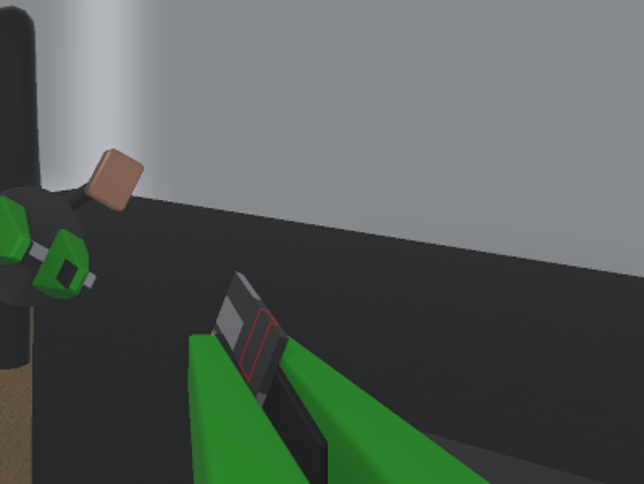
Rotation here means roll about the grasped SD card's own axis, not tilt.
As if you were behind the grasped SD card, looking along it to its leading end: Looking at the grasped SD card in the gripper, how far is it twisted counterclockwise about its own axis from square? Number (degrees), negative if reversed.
-20
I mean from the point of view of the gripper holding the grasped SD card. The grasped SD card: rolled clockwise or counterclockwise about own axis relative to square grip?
Clockwise
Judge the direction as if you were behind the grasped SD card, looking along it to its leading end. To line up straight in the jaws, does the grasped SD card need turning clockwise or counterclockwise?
Counterclockwise
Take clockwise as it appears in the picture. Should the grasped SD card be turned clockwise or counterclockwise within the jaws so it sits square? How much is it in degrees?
Counterclockwise, 20 deg
